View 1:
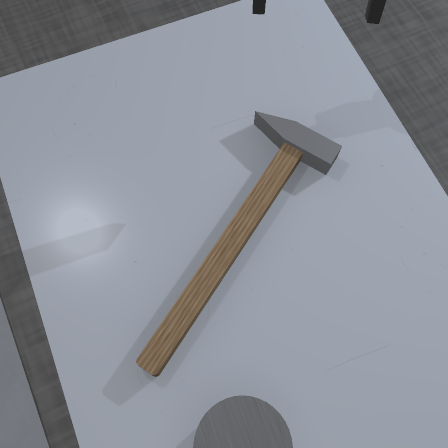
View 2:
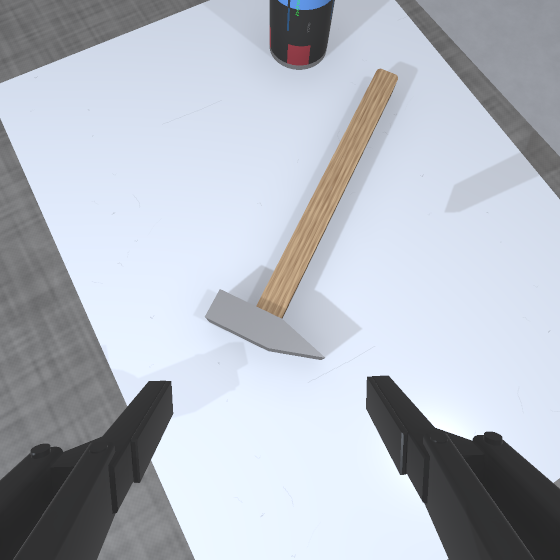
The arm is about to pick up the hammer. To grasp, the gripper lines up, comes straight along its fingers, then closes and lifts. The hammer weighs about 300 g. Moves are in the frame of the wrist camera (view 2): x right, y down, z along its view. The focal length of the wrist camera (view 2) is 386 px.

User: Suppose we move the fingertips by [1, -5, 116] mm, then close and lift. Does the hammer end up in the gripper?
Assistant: Yes

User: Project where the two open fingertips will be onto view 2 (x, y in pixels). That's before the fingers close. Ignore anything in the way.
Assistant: [219, 339] and [330, 337]

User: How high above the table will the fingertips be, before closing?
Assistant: 14 mm

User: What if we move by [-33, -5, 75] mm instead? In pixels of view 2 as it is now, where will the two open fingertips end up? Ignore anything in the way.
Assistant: [151, 349] and [282, 347]

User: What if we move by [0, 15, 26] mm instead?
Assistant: [188, 412] and [353, 407]

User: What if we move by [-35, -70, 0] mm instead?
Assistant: [83, 219] and [278, 217]

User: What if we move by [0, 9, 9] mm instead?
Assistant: [178, 412] and [361, 407]
